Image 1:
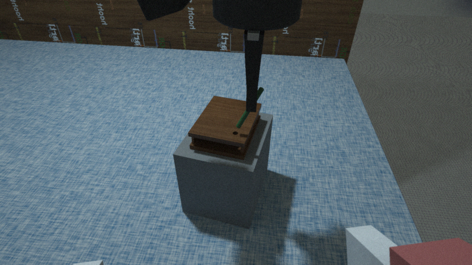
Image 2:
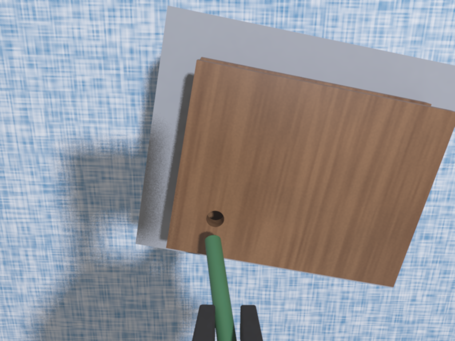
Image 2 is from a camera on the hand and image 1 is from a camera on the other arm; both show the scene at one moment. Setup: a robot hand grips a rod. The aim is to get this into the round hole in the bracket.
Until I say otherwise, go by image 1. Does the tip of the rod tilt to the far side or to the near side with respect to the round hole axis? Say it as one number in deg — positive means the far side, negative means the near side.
-7
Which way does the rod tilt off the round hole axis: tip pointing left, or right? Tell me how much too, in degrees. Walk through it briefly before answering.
Tip at [237, 127]
50 mm back along its center line: [259, 92]
If it were straight, that would be at [238, 89]
The difference has a component of 21.5 px right
At about 0.94 px/mm, that's 21.5 / 0.94 = 22.9 mm
Its back end leans asin(22.9 / 50) = 27° that way, so its tip points left
So: 27 degrees left
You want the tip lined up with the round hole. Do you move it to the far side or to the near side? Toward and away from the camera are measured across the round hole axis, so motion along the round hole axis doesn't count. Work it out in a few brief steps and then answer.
Image 1: tip at [237, 127], round hole at [235, 133]
Image 2: tip at [212, 238], round hole at [215, 218]
Let g be the gap along the axis, d the offset away from image 1's camera, and s the offset to the right in image 1
s ≈ 2.8 mm
In image 1 it looks 6.9 mm out along the axis: 0.79 g + 0.62 d = 6.9
In image 2 it looks -0.4 mm across the axis (right is positive): 0.99 d + 0.17 s = -0.4
Solving: g = 9.4 mm, d = -0.9 mm
So: Far side
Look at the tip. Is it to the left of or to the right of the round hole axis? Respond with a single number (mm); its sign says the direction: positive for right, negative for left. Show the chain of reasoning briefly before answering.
Tip at [237, 127], round hole at [235, 133]
Gap along the axis ≈ 9.5 mm
Pushed straight in, it lands at [237, 133]
Its miss has a component of 2.4 px right
Scale that way ≈ 0.85 px/mm
Offset = 2.4 / 0.85 = 2.8 mm
So: 2.8
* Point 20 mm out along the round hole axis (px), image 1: [235, 119]
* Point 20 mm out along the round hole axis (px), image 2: [213, 245]
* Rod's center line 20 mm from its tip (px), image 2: [219, 291]
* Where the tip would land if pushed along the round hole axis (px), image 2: [213, 226]
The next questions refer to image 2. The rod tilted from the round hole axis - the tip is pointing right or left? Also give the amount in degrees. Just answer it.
11 degrees left
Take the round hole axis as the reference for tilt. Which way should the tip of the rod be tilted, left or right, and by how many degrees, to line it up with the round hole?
Right, 11 degrees
